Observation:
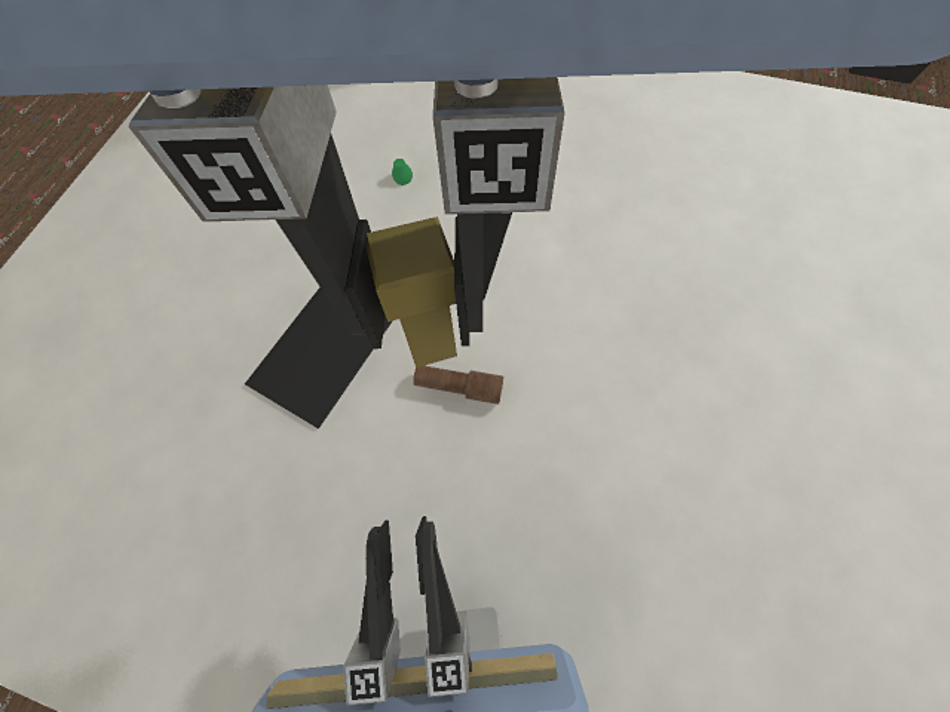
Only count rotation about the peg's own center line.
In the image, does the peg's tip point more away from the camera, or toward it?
Away
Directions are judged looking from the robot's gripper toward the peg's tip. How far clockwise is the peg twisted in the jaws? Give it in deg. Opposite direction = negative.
-16
